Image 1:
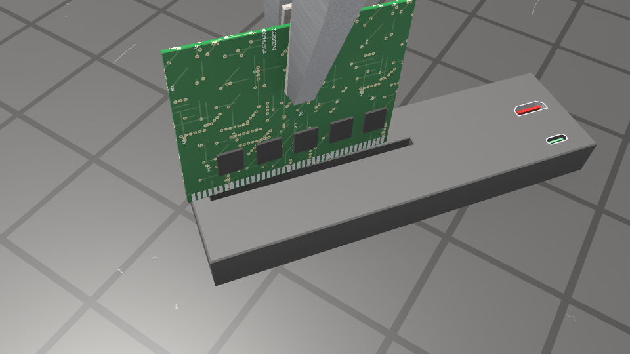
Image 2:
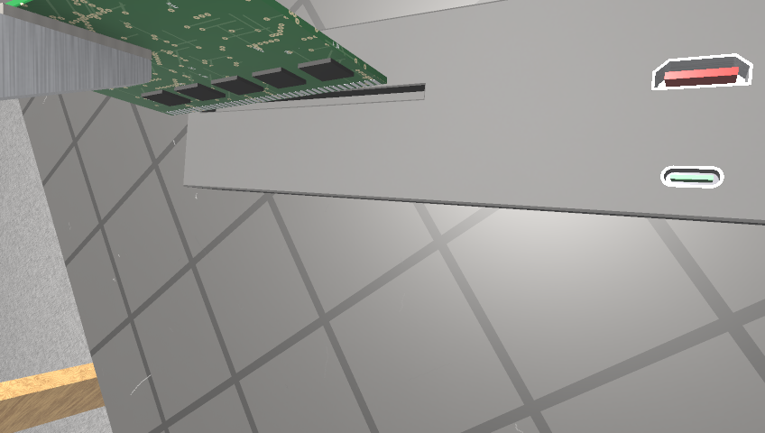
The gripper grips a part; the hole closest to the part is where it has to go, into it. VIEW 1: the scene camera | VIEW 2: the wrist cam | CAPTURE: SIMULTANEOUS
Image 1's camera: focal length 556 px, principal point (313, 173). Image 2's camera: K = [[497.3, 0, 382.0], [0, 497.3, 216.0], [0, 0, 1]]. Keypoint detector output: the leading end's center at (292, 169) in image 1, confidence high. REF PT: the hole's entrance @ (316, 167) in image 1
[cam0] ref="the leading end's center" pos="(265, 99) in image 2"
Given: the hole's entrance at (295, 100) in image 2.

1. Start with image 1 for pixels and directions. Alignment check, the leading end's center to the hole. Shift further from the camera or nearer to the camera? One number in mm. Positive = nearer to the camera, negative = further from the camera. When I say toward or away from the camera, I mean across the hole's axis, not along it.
-3.2
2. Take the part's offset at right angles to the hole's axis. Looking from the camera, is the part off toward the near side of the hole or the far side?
Near side
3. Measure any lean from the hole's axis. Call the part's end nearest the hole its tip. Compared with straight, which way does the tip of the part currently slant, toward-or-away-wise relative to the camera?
Toward the camera
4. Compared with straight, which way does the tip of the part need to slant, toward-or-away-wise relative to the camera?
Away from the camera
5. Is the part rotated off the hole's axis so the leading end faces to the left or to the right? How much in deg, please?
Left, 1 degree
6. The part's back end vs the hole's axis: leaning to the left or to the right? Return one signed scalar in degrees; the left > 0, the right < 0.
-1
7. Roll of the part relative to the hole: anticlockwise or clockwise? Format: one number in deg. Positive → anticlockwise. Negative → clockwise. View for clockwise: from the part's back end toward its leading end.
4
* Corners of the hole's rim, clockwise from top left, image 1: (209, 193), (409, 137), (413, 143), (211, 200)
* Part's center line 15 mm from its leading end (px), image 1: (293, 140)
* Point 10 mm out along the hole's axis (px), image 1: (317, 150)
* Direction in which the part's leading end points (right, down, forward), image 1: [-0.06, 0.68, 0.73]
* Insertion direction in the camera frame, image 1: [-0.03, 0.62, 0.78]
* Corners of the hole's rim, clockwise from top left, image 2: (201, 101), (423, 84), (422, 98), (200, 112)
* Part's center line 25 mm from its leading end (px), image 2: (194, 69)
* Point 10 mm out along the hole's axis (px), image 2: (269, 91)
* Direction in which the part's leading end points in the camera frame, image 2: [0.49, 0.09, 0.87]
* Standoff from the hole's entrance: 2.3 mm
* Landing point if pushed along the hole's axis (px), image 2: (271, 101)
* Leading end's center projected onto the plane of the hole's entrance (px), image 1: (292, 173)
